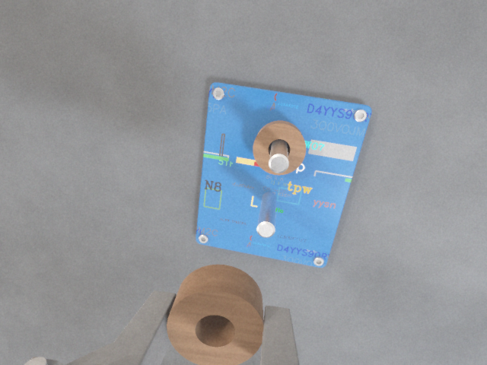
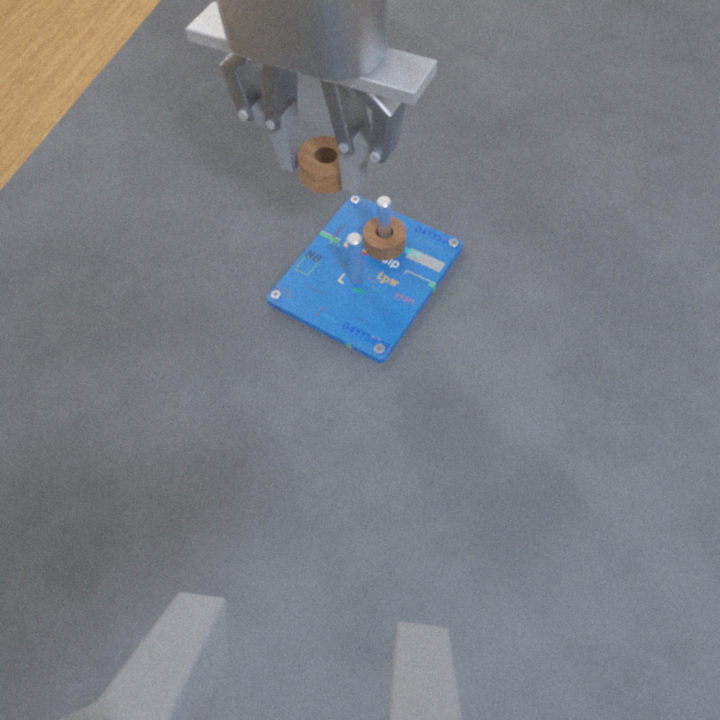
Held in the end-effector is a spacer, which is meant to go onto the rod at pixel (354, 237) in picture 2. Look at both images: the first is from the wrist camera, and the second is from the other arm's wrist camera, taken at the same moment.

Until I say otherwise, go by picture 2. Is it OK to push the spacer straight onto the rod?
Not yet. Swing the spacer's tail end 6 degrees to the left, pivoting on its leading end. Move the spacer 11.4 mm to the right and 4.9 mm toward the viewer. Then guide it straight on.

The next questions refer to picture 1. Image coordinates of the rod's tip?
[265, 230]

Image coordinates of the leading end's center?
[220, 300]

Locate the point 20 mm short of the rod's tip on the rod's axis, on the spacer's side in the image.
[263, 255]

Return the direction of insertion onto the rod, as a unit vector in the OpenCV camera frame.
[0.13, -0.33, 0.93]

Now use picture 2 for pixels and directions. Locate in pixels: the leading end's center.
[325, 174]

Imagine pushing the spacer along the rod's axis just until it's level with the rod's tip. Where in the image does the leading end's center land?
[333, 233]

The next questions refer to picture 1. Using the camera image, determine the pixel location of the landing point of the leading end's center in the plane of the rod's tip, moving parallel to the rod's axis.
[239, 231]
